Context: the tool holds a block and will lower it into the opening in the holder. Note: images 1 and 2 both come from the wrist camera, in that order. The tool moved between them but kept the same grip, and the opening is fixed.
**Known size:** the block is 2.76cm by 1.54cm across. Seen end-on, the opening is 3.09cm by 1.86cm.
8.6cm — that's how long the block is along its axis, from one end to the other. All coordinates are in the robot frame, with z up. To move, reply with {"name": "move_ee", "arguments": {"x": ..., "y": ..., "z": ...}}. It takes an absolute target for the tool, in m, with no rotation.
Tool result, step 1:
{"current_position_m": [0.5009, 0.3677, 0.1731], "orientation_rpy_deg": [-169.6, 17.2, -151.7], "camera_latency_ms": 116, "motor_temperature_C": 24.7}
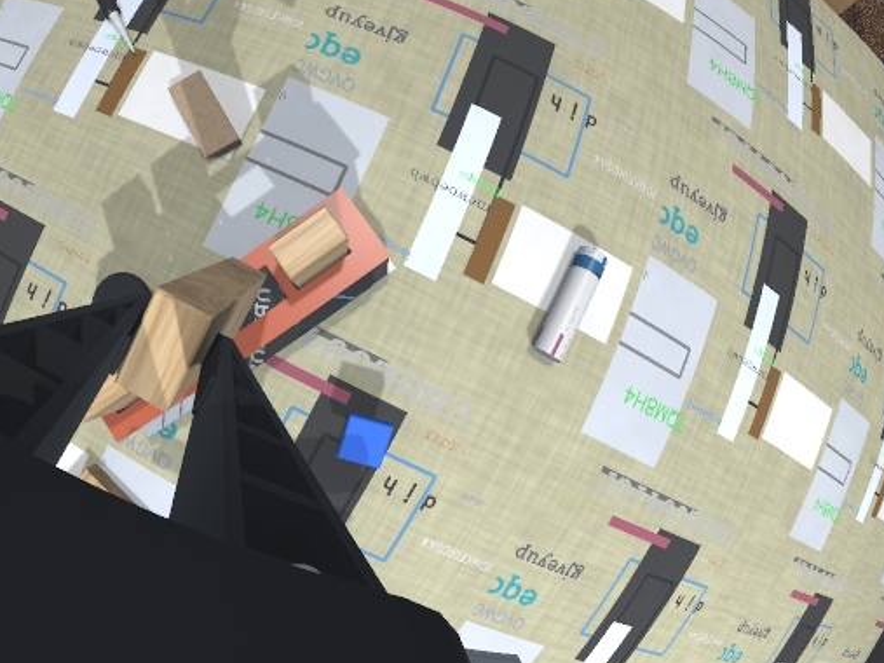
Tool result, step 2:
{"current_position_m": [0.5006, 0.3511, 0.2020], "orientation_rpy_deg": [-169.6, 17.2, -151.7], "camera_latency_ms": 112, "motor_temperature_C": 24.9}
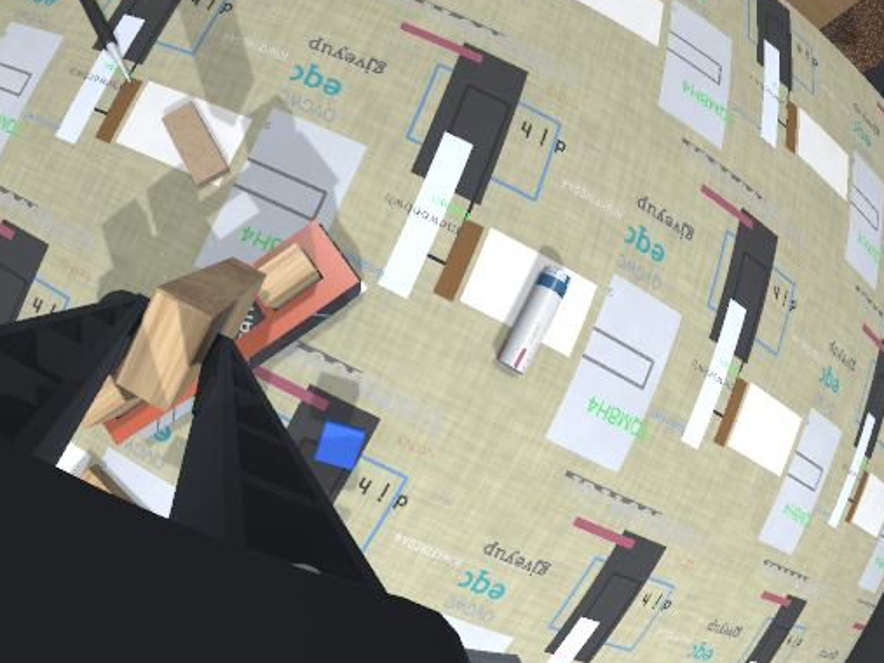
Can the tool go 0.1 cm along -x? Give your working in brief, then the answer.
Now at [0.5006, 0.3511, 0.2020]
Move by [-0.0010, 0.0000, 0.0000]
x: 0.5006 - 0.0010 = 0.4996
y: 0.3511 + 0.0000 = 0.3511
z: 0.2020 + 0.0000 = 0.2020
Final answer: {"name": "move_ee", "arguments": {"x": 0.4996, "y": 0.3511, "z": 0.2020}}
